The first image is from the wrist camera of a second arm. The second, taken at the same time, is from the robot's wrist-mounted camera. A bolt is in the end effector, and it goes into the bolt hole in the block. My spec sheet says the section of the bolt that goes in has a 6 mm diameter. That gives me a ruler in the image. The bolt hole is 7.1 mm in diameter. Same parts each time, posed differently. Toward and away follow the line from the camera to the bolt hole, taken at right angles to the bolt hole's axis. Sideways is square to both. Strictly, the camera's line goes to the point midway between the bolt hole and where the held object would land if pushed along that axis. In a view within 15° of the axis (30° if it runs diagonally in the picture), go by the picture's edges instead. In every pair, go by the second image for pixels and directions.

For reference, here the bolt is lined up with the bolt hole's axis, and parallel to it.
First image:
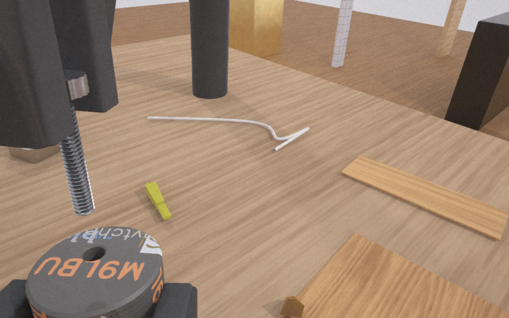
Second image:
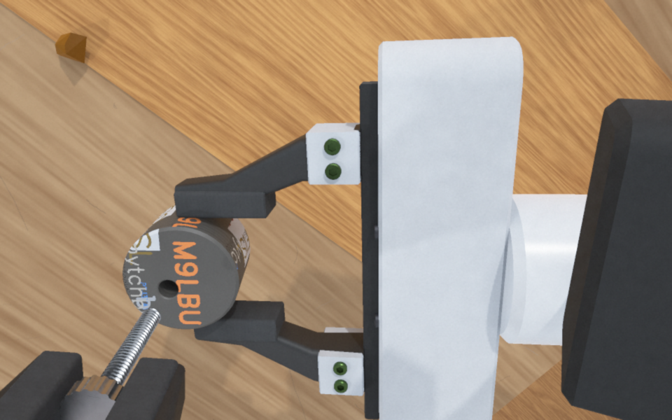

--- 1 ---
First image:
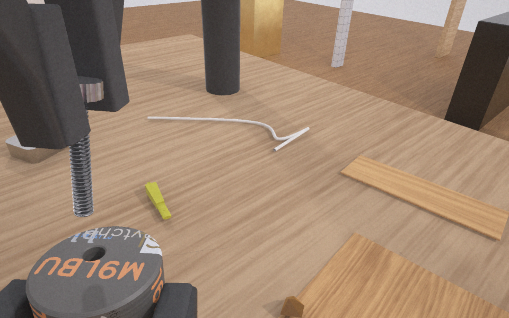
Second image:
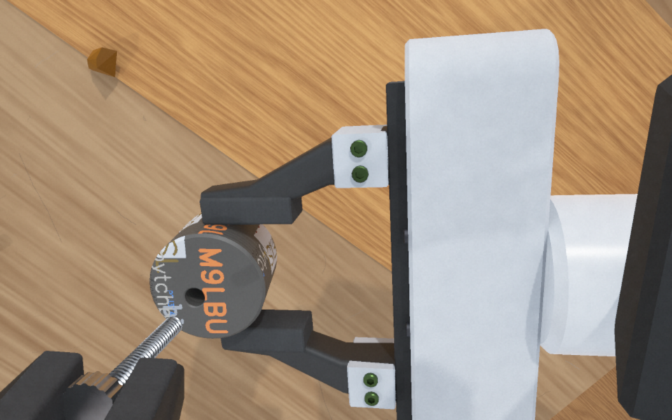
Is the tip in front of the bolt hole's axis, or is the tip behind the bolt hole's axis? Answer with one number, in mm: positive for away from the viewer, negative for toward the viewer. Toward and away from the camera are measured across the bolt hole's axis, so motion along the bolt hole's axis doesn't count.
3

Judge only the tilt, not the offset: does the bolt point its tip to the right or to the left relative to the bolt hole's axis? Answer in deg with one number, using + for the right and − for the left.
8
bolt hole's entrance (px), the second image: (194, 297)
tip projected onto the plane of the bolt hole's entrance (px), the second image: (188, 302)
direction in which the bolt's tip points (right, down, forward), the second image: [0.13, -0.23, 0.96]

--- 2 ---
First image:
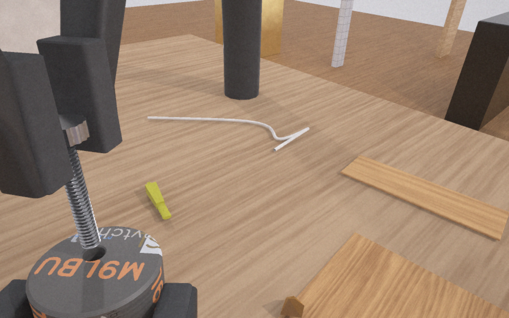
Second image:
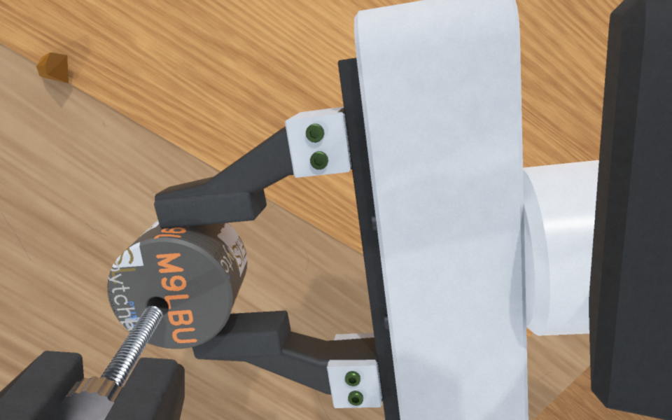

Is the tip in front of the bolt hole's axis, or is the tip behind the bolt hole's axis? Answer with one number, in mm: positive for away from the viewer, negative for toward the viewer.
0

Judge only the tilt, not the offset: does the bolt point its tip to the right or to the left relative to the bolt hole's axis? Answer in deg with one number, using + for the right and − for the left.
-2
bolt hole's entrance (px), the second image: (157, 307)
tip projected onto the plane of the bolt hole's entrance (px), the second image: (158, 307)
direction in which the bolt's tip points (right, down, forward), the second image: [-0.02, -0.35, 0.94]

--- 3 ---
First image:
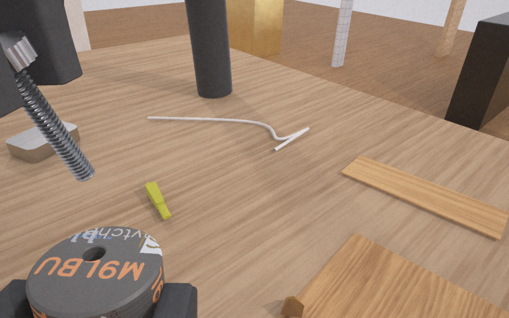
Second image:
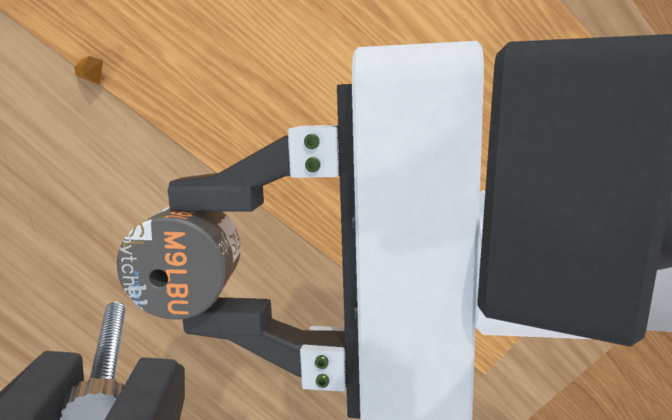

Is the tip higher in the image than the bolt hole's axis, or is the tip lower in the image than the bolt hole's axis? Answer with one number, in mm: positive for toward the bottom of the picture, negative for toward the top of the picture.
-1

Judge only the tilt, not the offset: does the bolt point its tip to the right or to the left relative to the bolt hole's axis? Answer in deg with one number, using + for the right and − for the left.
-17
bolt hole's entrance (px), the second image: (158, 278)
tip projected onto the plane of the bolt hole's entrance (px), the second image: (151, 275)
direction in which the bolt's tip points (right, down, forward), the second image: [-0.29, -0.41, 0.86]

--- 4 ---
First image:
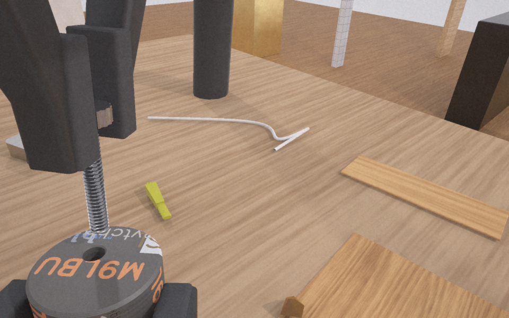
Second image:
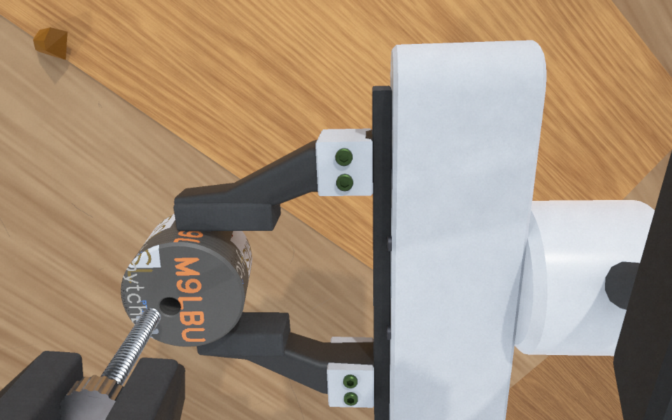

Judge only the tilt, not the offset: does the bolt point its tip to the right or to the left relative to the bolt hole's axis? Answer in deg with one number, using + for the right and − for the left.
3
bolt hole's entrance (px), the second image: (169, 307)
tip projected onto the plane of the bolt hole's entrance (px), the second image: (158, 303)
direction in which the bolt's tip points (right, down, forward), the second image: [-0.04, -0.33, 0.94]
